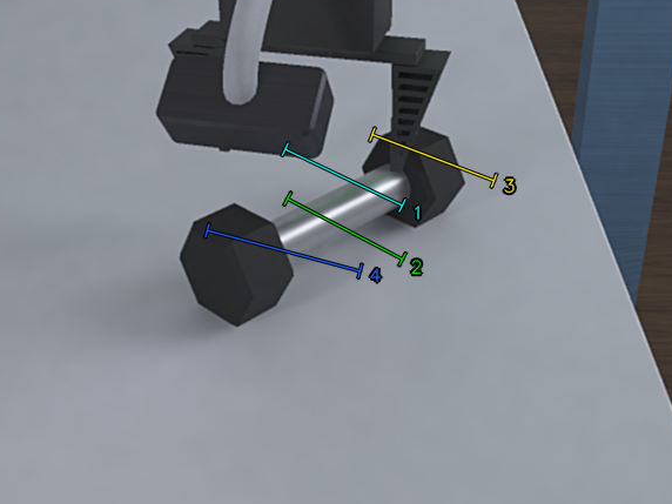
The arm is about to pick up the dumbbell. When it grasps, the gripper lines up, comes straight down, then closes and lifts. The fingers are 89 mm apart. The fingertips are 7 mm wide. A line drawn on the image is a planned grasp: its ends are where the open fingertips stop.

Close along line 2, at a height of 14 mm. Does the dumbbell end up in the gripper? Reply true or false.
true
